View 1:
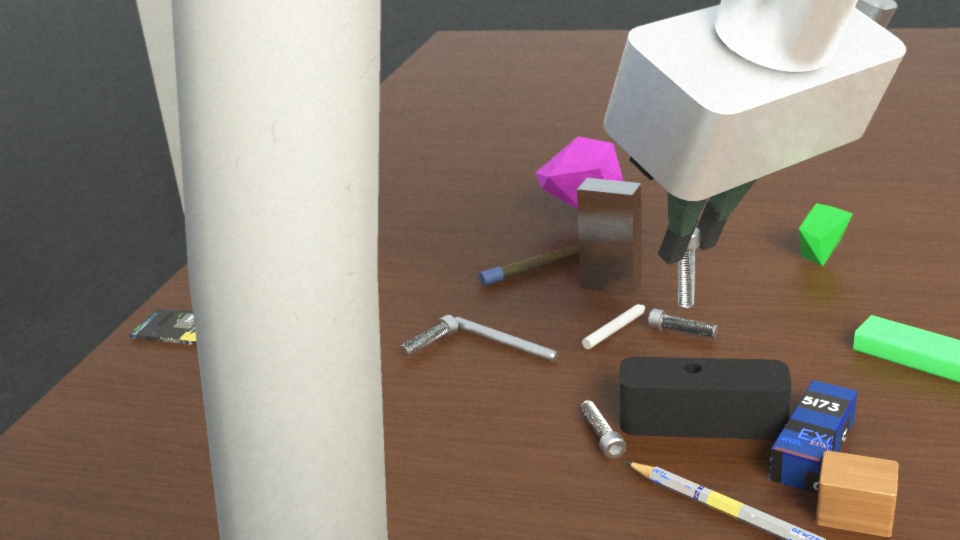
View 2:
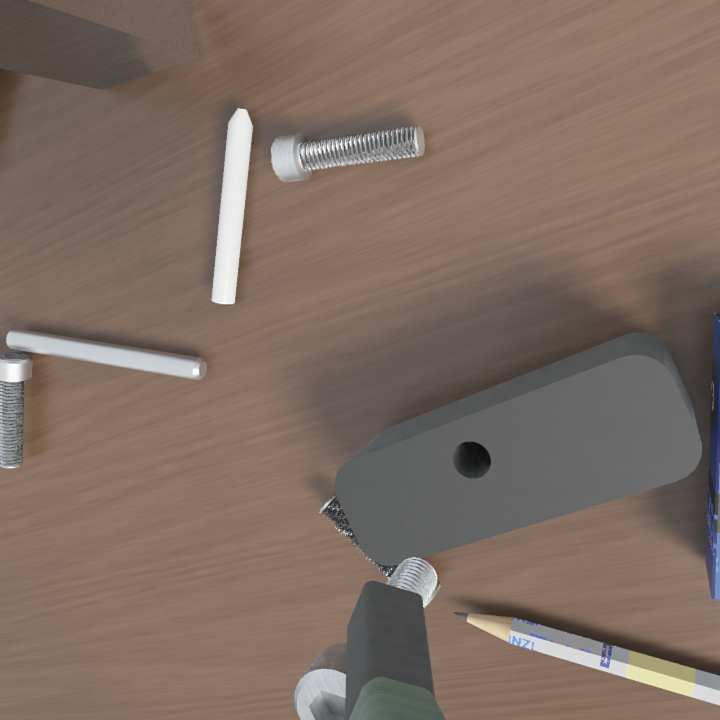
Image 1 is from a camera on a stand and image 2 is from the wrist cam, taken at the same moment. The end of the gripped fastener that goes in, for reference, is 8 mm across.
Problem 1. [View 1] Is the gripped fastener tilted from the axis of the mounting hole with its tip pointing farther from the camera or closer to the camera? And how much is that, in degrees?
0°

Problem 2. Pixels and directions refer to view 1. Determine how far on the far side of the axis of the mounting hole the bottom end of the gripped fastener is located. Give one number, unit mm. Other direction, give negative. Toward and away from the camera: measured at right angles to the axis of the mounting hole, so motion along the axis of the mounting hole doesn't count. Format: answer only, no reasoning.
-8

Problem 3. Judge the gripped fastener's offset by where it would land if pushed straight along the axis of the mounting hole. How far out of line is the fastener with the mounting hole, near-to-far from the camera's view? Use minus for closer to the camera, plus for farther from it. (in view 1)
-8 mm

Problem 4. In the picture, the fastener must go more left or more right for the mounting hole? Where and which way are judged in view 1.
More right

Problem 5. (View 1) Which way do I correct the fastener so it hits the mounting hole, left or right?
right
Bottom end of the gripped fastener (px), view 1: (686, 304)
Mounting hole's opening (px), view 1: (693, 368)
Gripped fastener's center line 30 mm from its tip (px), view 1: (686, 250)
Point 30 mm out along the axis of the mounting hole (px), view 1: (694, 318)
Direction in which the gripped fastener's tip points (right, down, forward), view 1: [0.07, 0.89, 0.46]
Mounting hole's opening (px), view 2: (471, 460)
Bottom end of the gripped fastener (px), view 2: (417, 575)
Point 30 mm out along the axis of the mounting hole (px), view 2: (438, 507)
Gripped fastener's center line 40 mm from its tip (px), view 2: (334, 710)
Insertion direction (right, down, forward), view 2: [0.36, -0.19, 0.91]
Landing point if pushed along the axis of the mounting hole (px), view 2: (468, 493)
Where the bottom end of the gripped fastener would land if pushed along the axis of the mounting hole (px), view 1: (684, 376)

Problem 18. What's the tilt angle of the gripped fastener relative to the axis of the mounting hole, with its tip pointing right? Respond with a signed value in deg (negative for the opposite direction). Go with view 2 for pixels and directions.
0

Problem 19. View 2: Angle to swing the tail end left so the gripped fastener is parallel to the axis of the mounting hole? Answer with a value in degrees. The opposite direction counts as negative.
0
